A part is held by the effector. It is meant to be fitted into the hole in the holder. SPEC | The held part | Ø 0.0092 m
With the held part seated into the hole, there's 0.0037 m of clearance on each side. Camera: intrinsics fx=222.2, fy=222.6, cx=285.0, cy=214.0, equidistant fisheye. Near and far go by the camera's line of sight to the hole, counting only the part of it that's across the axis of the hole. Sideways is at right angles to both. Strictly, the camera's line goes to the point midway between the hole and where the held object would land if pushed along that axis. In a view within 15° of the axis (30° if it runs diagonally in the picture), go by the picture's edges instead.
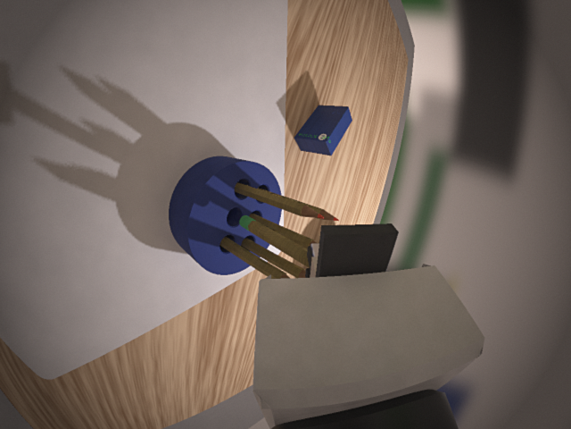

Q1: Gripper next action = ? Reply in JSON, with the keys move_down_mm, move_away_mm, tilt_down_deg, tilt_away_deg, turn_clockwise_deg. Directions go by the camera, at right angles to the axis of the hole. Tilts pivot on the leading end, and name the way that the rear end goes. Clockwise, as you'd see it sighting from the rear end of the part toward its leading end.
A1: {"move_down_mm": 0.8, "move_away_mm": 9.0, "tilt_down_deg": -3, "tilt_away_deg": 2, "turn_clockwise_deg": 0}
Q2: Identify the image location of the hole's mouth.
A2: [235, 217]
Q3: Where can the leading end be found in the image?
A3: [243, 220]
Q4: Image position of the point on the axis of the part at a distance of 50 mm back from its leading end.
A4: [292, 249]
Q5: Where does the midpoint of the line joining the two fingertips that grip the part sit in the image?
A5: [319, 261]
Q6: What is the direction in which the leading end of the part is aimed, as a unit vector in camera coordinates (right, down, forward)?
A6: [-0.71, -0.33, 0.62]
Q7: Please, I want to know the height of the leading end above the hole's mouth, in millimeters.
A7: 19.8 mm
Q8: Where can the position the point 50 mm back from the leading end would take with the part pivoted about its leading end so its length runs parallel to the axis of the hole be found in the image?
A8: [295, 245]
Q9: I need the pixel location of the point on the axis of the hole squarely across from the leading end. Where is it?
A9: [250, 225]
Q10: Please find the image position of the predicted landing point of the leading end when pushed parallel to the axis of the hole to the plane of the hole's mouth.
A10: [228, 212]
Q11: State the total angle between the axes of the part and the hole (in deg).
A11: 3.7°
